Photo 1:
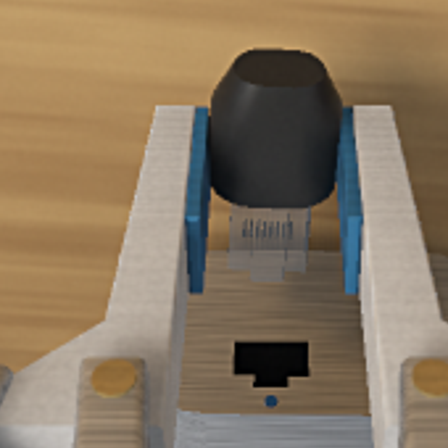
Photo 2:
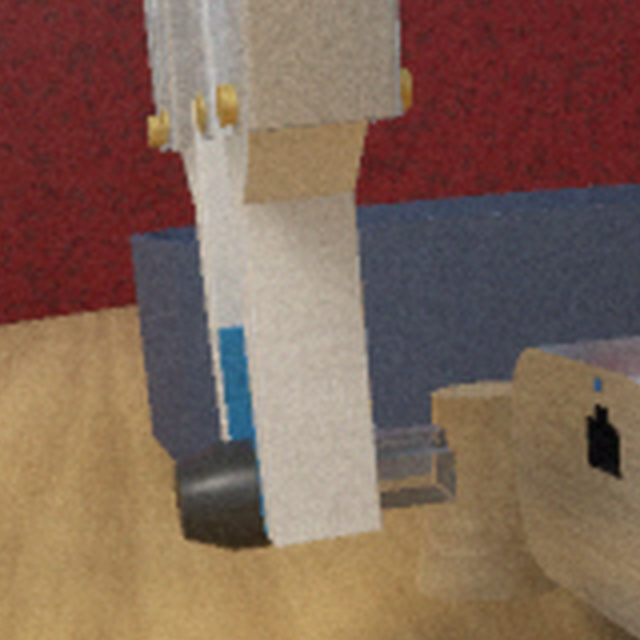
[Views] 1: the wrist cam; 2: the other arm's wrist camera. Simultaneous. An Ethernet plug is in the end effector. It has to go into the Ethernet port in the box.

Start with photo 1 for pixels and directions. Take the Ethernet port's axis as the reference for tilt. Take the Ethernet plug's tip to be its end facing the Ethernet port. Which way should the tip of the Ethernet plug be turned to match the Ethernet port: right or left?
Right
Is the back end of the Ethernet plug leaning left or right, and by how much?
Right, 2°
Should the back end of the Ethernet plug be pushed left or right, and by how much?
Left, 2°
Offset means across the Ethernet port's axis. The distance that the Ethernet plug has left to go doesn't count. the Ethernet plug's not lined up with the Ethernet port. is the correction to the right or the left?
to the right
